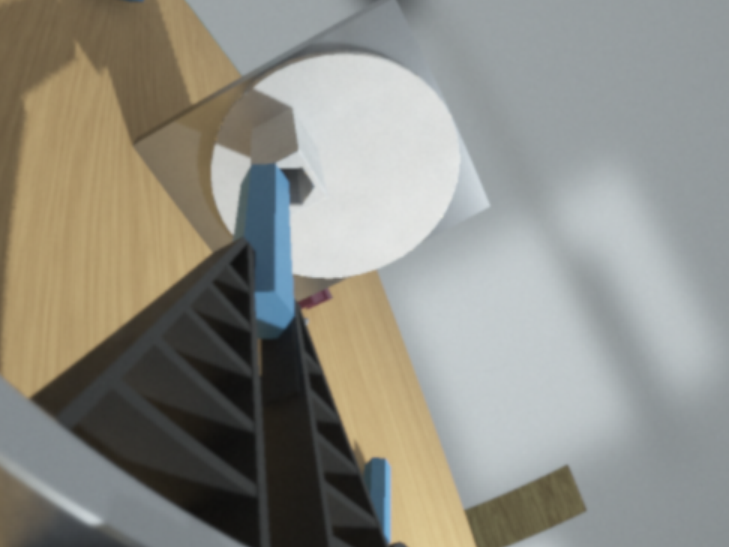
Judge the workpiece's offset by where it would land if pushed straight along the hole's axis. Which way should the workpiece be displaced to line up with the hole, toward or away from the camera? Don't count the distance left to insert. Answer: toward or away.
away

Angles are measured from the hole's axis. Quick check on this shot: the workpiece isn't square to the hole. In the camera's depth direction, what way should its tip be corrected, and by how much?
Toward the camera, 2°

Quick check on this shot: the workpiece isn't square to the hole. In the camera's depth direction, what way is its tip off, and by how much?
Away from the camera, 2°

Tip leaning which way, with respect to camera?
Away from the camera.

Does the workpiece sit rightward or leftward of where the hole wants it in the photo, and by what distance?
Leftward, 7.4 mm

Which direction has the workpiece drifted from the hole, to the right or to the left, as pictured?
It has drifted to the left.

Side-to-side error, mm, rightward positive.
-7.4 mm
